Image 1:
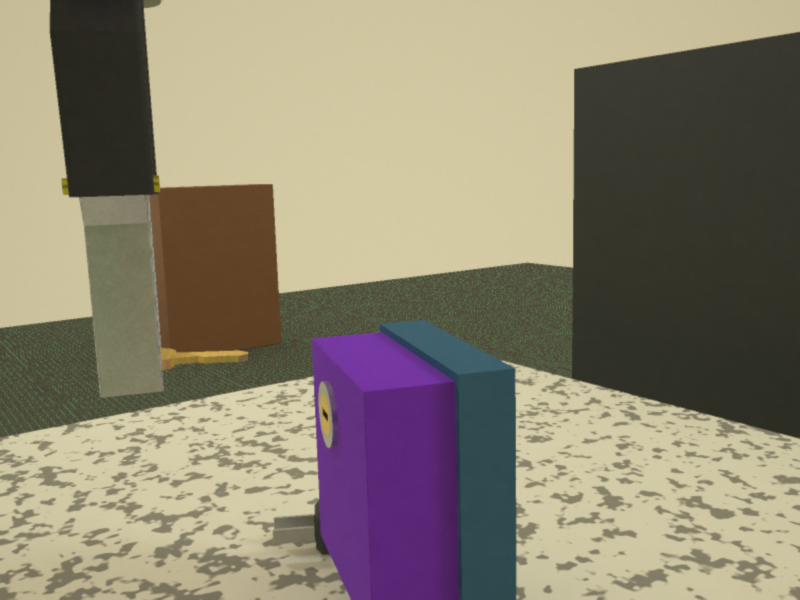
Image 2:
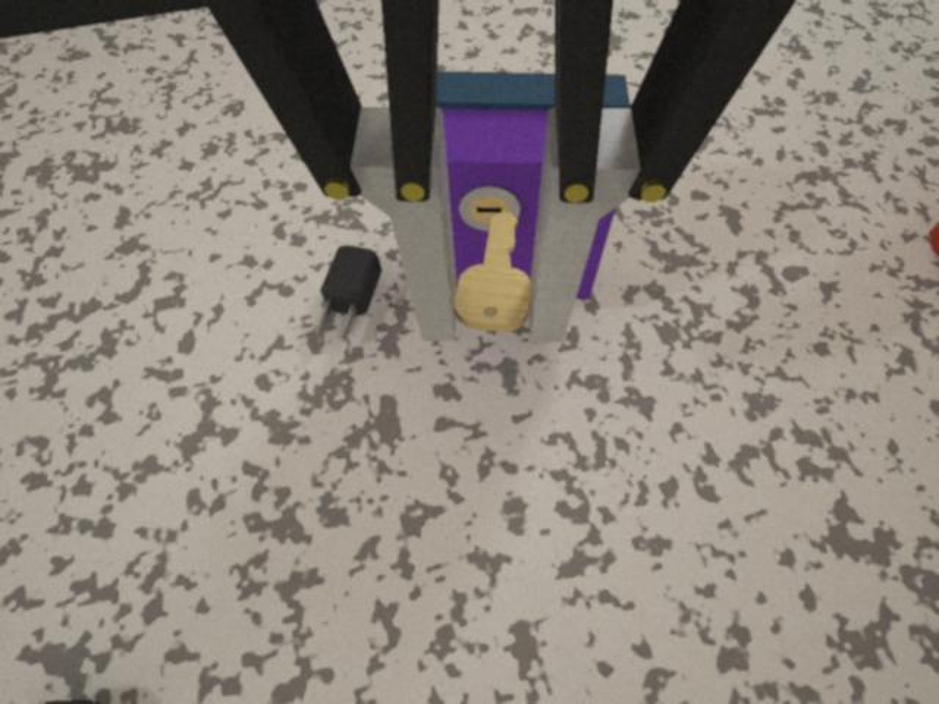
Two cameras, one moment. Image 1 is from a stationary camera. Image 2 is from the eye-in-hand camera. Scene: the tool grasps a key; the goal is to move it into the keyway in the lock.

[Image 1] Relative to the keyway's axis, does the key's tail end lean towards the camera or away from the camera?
away

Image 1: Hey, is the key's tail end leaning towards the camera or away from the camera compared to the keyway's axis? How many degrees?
away, 6°

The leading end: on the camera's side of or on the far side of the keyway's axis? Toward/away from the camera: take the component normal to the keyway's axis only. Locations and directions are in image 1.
camera's side

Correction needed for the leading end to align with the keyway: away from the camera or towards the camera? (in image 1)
away

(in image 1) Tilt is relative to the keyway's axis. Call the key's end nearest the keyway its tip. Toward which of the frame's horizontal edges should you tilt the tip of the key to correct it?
Toward the top edge
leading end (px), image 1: (247, 356)
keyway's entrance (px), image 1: (325, 414)
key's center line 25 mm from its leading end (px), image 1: (169, 358)
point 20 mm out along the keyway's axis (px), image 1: (268, 421)
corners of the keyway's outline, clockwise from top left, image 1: (322, 406), (327, 414), (328, 422), (322, 414)
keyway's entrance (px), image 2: (489, 210)
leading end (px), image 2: (506, 214)
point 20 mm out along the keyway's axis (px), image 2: (488, 250)
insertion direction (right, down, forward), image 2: [0.02, -0.88, 0.48]
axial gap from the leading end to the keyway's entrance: 26.0 mm
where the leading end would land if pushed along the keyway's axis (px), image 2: (506, 158)
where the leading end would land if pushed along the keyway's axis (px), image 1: (325, 348)

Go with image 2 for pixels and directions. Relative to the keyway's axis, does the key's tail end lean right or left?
left

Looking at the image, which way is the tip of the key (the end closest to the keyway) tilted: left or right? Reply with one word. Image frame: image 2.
right

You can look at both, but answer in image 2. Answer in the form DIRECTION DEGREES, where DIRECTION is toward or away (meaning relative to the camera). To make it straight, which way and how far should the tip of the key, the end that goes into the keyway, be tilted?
toward 2
